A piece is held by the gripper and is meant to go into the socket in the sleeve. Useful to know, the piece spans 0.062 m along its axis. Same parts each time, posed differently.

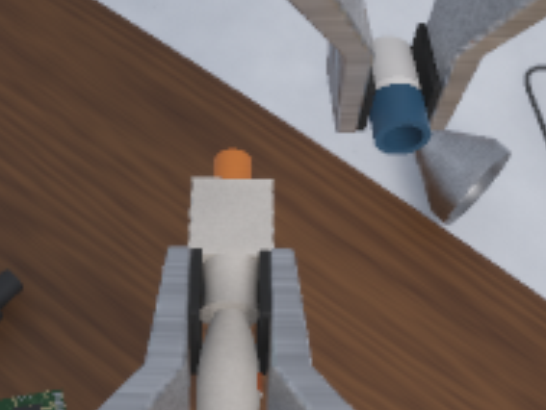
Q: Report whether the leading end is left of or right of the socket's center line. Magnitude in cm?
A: 3.4 cm left
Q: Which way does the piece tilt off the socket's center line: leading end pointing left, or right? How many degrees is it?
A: 4 deg right
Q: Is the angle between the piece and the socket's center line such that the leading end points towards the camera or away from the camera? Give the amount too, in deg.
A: 4 deg away
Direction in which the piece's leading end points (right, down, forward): [0.00, -0.83, 0.55]

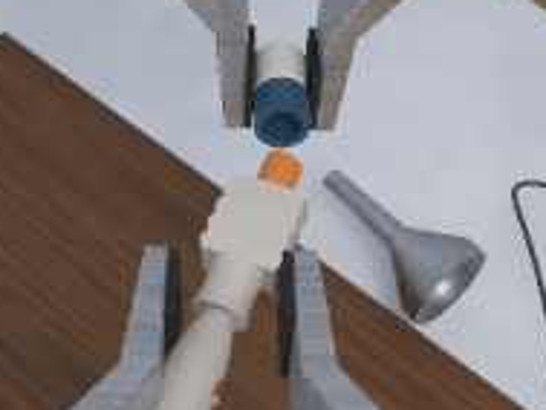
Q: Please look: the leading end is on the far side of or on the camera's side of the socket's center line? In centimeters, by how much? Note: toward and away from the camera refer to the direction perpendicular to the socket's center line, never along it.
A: 0.2 cm to the camera's side
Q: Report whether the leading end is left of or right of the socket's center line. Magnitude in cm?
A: 0.0 cm
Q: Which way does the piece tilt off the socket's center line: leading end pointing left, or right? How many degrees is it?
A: 22 deg right
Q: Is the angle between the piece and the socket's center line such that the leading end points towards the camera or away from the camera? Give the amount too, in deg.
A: 12 deg towards
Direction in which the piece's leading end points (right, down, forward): [0.35, -0.82, 0.45]

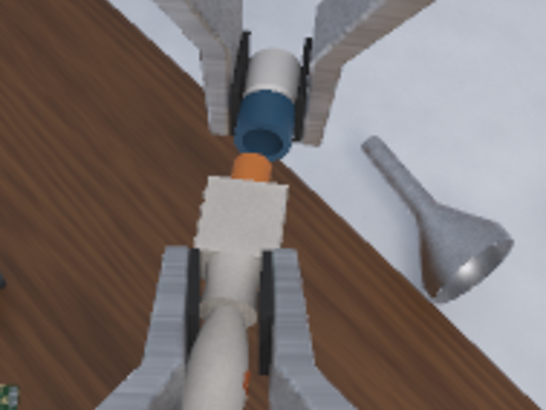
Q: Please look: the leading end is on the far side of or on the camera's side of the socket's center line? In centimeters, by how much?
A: 0.0 cm
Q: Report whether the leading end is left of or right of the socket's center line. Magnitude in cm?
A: 0.1 cm left
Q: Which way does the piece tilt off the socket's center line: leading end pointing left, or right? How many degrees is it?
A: 0 deg
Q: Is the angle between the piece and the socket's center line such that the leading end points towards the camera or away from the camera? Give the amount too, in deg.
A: 0 deg
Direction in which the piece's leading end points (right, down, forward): [0.13, -0.80, 0.58]

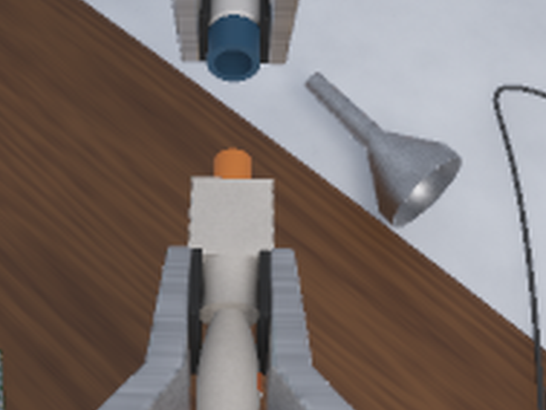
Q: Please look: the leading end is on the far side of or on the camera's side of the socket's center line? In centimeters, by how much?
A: 0.0 cm
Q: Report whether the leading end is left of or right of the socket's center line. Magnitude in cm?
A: 0.0 cm
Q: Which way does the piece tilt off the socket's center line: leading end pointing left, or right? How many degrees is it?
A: 0 deg
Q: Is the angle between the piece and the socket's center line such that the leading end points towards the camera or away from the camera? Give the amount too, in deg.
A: 0 deg
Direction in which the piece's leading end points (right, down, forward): [0.00, -0.83, 0.55]

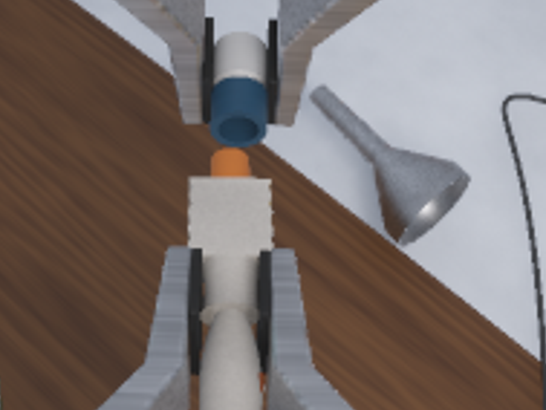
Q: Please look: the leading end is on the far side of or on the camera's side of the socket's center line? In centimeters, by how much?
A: 0.0 cm
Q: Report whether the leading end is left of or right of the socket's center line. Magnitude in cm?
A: 0.2 cm left
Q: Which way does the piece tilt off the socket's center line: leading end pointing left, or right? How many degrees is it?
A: 1 deg left
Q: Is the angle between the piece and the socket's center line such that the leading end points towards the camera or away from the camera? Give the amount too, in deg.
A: 1 deg away
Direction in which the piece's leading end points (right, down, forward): [-0.02, -0.84, 0.54]
